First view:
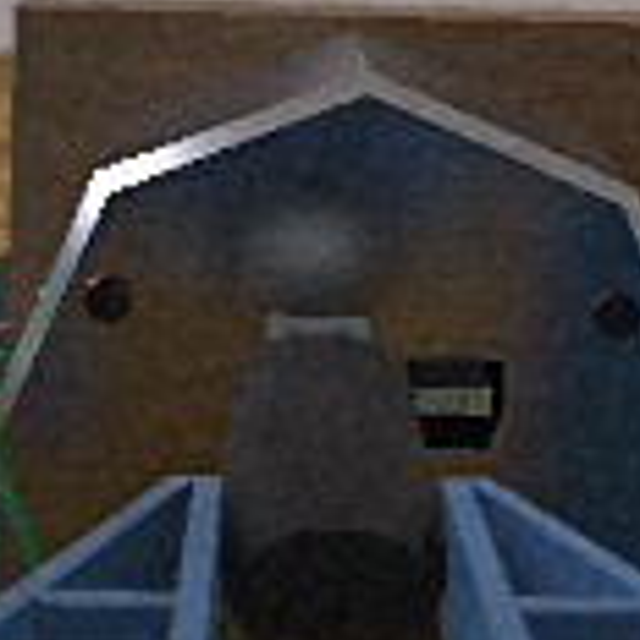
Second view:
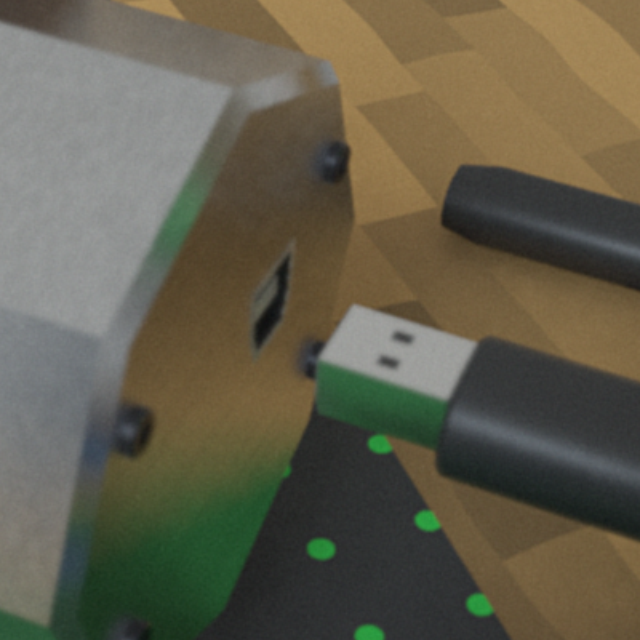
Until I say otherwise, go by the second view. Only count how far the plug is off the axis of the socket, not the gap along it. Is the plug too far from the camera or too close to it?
Too close to the camera, by 13 mm.
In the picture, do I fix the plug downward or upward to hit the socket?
Fix it upward in the picture.
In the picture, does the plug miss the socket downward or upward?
It misses downward in the picture.
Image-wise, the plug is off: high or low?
Low
